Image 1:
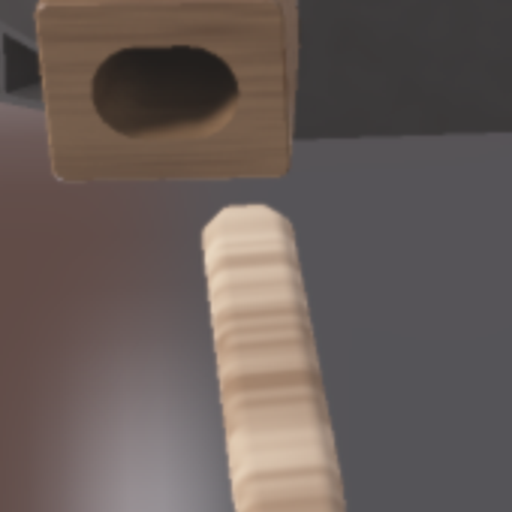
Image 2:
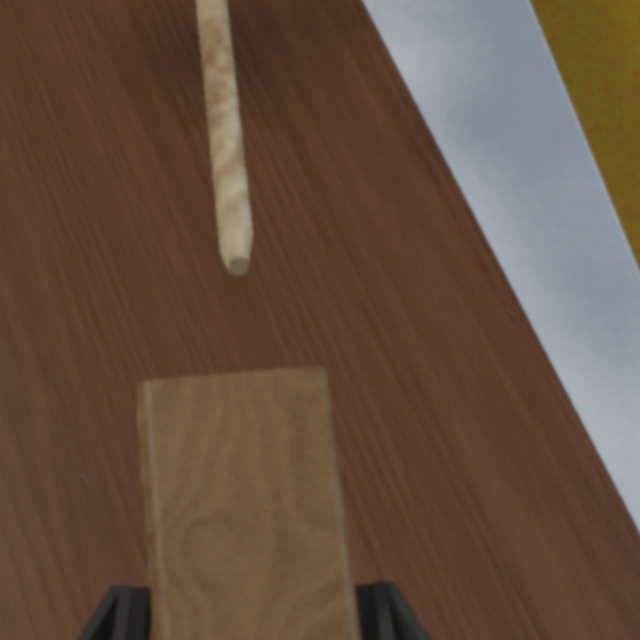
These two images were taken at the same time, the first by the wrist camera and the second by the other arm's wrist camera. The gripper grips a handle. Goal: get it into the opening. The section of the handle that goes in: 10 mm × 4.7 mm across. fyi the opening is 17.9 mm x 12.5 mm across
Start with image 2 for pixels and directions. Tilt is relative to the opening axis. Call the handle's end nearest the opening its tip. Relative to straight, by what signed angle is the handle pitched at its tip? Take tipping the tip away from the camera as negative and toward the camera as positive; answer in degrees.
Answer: +7°
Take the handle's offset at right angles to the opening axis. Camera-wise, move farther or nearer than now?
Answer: Nearer
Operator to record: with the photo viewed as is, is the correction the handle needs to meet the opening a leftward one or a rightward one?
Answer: Leftward
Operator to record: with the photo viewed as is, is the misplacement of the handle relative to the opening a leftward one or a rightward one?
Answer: Rightward
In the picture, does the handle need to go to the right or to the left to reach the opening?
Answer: It needs to go to the left.
